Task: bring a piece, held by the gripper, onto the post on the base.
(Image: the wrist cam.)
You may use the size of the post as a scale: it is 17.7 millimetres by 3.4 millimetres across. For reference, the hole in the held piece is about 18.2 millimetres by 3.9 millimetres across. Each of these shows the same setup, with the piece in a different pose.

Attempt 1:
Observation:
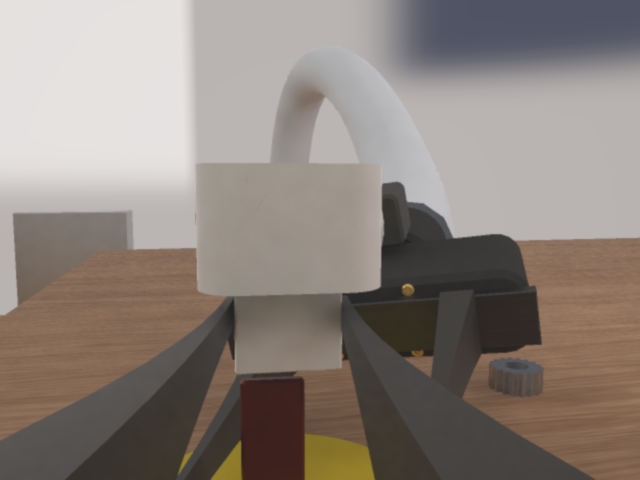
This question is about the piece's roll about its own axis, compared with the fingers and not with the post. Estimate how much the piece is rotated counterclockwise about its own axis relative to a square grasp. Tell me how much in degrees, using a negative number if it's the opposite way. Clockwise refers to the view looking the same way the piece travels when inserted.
7
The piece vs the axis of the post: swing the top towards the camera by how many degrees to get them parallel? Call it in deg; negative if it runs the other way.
0
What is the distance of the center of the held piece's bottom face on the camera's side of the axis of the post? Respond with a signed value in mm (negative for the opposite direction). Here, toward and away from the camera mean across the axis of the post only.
1.2
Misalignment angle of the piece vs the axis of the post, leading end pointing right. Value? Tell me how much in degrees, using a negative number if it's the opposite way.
0

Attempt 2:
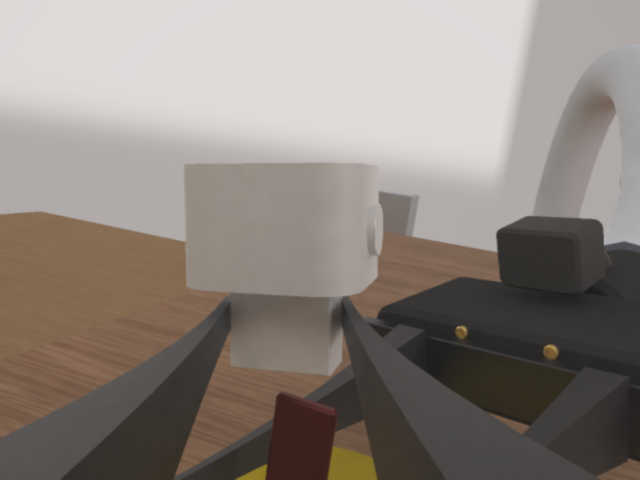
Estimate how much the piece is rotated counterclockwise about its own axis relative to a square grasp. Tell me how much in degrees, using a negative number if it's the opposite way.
-17
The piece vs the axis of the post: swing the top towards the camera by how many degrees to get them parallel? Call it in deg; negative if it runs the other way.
3
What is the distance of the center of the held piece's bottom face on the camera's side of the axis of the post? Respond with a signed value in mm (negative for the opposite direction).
-6.2
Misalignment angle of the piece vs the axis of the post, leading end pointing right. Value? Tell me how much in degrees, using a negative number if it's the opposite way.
8

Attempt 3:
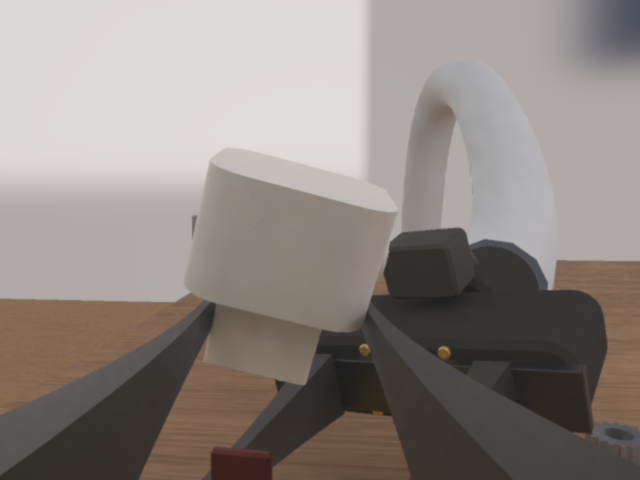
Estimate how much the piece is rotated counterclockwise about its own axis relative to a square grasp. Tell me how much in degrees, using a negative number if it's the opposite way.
-1
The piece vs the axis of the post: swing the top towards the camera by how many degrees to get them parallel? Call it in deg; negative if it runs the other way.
-11
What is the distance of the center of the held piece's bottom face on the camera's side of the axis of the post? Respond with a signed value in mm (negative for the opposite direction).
-1.7
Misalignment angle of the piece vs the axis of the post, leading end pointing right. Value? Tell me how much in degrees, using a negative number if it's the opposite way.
-14

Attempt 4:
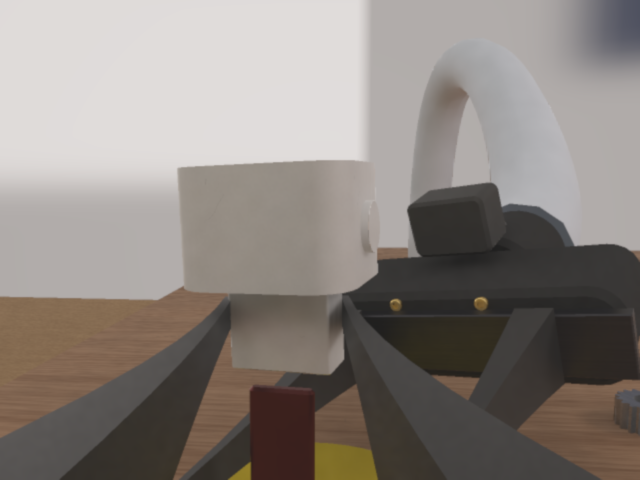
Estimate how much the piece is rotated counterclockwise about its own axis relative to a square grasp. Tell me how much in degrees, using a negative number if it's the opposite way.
-20
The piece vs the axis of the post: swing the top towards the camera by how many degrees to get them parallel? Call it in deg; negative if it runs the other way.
0
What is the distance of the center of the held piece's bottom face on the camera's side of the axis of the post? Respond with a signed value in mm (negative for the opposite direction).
-5.2
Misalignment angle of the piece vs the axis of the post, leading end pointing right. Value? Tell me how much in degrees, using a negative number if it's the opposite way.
2

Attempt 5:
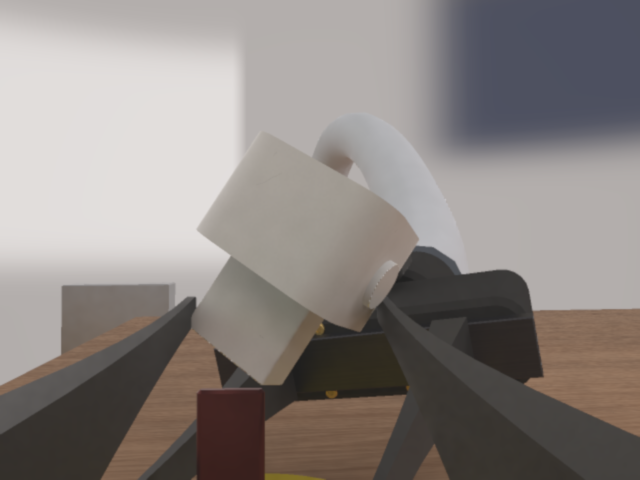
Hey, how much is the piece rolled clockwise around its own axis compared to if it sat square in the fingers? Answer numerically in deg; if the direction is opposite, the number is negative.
25
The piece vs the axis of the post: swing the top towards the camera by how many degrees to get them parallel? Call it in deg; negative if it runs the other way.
-6
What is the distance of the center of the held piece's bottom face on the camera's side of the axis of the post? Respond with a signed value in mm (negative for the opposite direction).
-3.5
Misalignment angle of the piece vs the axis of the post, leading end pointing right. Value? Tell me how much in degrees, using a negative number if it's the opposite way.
-33

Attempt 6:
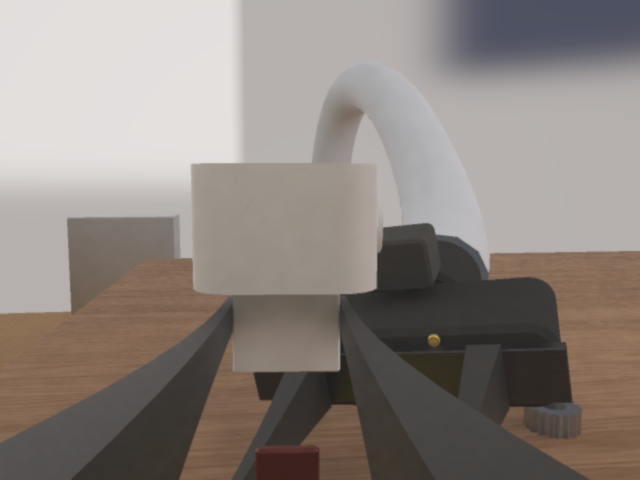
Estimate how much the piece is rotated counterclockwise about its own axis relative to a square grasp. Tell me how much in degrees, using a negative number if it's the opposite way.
0
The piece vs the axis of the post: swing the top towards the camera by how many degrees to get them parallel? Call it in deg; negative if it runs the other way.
0
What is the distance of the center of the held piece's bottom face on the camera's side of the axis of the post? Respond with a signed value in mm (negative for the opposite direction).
0.0
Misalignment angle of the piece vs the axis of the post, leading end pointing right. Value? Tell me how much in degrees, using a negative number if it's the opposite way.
0
